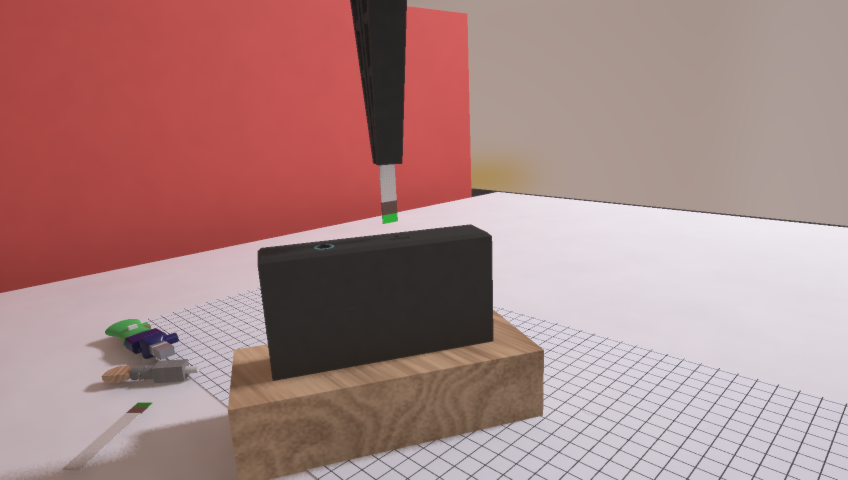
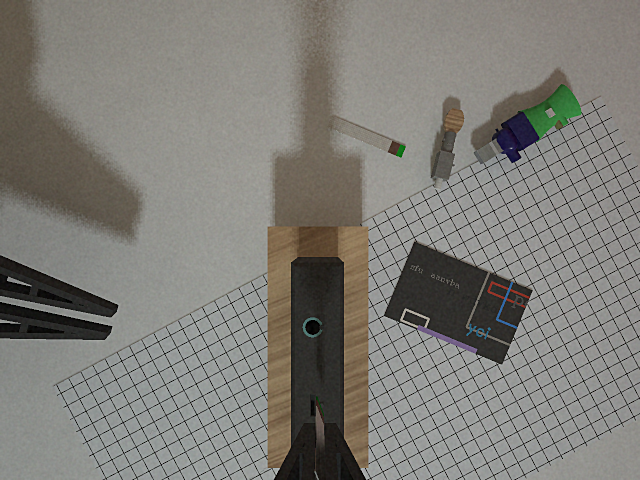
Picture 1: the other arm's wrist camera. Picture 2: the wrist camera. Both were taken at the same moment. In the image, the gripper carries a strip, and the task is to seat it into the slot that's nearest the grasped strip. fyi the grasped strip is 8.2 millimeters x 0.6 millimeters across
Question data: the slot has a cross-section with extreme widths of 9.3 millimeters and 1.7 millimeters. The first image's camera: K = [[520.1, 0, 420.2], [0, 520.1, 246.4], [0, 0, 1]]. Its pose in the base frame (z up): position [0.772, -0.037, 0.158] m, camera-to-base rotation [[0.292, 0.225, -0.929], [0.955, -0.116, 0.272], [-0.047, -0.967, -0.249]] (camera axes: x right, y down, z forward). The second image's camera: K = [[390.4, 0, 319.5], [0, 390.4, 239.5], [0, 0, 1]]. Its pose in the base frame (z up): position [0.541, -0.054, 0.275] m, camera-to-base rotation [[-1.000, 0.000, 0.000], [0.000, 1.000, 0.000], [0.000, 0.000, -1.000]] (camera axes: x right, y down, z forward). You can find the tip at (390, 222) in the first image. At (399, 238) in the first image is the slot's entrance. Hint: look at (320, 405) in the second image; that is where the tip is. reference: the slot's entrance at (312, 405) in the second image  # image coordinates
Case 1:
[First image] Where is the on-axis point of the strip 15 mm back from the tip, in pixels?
(388, 190)
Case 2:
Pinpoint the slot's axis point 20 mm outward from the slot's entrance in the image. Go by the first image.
(396, 195)
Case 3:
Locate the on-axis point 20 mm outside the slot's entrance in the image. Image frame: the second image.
(311, 426)
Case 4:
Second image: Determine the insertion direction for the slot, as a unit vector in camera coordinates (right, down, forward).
[0.00, 0.00, 1.00]
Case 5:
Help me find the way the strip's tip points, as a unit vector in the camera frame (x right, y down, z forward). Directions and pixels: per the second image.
[0.00, 0.00, 1.00]
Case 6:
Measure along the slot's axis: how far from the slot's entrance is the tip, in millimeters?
7.1 mm
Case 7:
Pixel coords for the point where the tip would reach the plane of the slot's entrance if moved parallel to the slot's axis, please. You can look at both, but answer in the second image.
(320, 398)
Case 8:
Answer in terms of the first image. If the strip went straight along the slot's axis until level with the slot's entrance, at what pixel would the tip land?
(391, 237)
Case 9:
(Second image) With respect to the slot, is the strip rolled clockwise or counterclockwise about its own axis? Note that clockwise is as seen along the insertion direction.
Counterclockwise
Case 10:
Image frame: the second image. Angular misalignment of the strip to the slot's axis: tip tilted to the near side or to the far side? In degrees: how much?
0 degrees
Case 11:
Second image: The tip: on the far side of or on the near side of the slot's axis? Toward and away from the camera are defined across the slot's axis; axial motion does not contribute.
Near side
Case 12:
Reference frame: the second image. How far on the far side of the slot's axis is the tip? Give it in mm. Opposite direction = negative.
-3.1
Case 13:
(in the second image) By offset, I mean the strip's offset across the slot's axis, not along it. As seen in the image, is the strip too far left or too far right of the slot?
Too far right
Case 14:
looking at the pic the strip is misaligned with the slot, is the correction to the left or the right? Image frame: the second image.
to the left
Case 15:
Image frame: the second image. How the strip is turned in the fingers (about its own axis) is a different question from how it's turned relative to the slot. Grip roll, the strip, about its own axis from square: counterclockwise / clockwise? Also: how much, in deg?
Counterclockwise, 20 degrees
